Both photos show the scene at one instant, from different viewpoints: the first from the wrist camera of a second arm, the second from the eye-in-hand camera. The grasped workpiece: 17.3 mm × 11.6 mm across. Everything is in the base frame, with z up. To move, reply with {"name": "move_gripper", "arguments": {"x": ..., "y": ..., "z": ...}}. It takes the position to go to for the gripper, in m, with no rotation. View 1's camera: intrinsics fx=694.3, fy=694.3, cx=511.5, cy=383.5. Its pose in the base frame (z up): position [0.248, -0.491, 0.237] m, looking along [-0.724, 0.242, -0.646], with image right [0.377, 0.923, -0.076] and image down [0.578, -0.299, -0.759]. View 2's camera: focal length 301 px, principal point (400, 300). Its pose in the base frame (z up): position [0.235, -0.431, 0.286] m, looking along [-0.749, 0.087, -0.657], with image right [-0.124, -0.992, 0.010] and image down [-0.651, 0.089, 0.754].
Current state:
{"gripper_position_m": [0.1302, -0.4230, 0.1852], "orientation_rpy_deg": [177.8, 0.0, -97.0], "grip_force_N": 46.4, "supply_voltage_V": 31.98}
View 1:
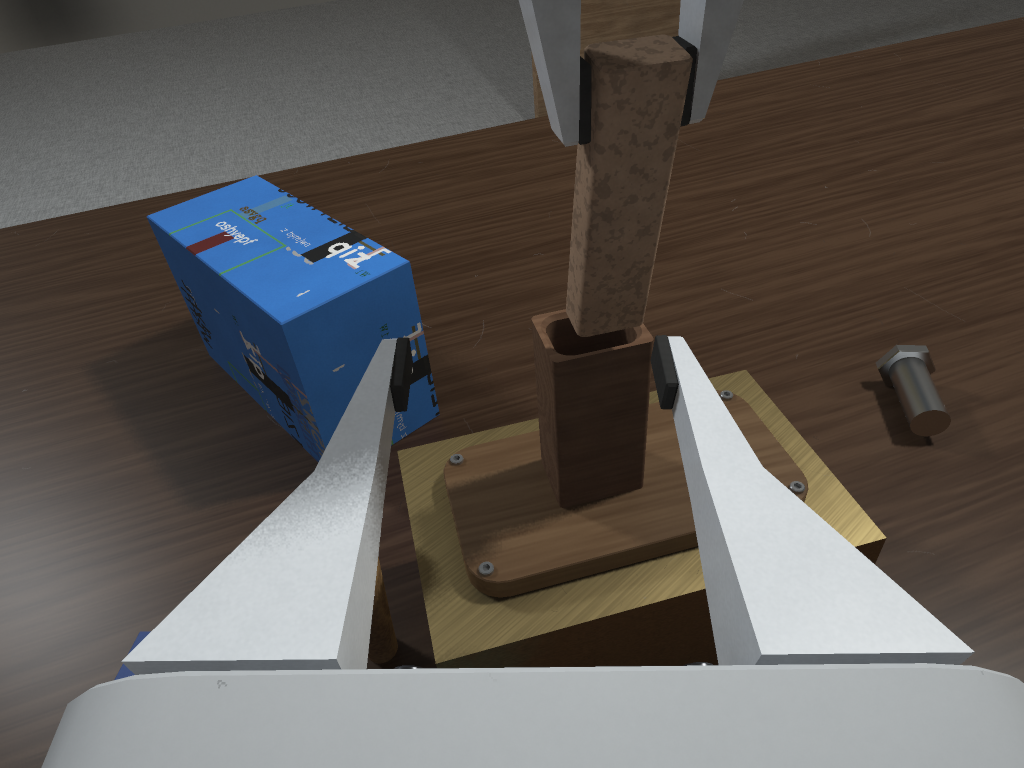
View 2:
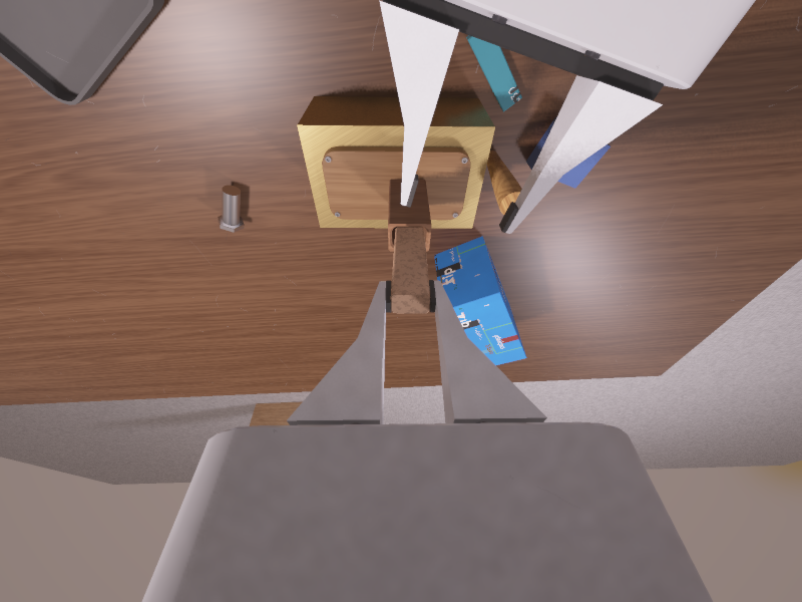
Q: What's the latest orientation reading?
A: [177.8, 0.0, -97.0]

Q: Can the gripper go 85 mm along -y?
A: {"name": "move_gripper", "arguments": {"x": 0.1302, "y": -0.5080, "z": 0.1852}}
